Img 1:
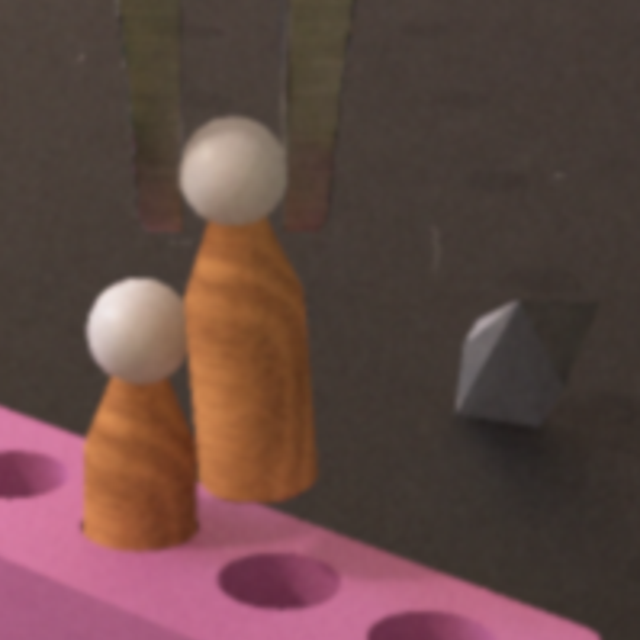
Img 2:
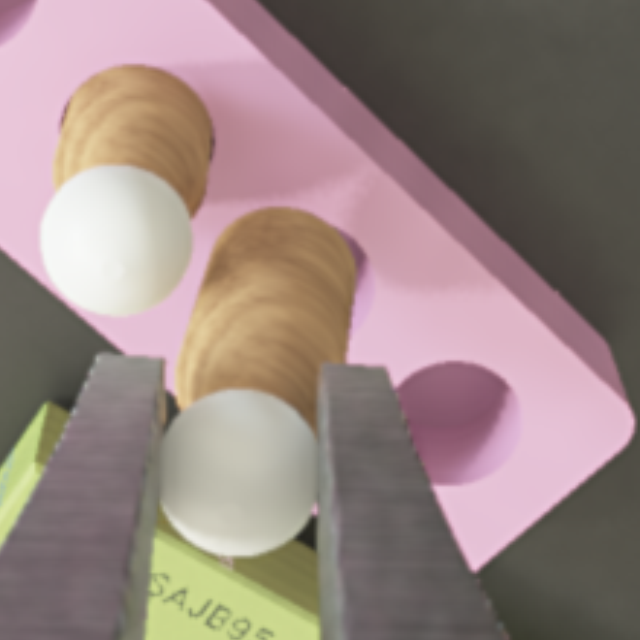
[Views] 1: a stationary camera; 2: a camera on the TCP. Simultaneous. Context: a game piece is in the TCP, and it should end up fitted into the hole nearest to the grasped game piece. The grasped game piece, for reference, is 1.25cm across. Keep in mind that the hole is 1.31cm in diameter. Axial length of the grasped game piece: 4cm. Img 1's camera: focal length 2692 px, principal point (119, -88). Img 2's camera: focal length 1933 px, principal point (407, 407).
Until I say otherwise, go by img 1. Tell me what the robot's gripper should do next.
Tilt the game piece's back end 5.0 degrees right, pivoting on its leading end. Shift the game piece 2.2 mm right and 5.0 mm towards the camera. Then push it straight in.
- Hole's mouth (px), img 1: (279, 580)
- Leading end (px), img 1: (259, 480)
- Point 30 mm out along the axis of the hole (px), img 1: (282, 311)
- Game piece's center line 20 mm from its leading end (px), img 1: (244, 302)
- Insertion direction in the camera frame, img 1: [0.00, 0.98, 0.22]
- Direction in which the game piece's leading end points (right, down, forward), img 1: [0.09, 0.97, 0.22]
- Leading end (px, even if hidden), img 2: (282, 274)
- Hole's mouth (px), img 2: (301, 287)
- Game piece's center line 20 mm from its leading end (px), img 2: (259, 379)
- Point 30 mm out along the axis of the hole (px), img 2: (306, 449)
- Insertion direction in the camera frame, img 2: [-0.06, -0.46, 0.89]
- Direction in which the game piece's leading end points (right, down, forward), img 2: [0.03, -0.45, 0.89]
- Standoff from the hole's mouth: 9.0 mm
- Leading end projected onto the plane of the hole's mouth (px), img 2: (282, 233)
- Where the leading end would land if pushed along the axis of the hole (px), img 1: (258, 558)
